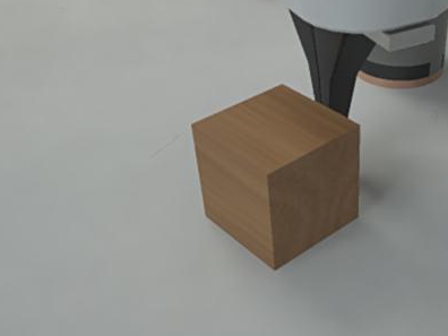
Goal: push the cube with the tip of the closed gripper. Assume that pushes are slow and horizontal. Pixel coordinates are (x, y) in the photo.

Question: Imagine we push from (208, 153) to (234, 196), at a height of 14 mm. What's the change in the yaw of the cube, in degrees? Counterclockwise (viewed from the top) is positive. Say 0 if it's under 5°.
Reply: 33
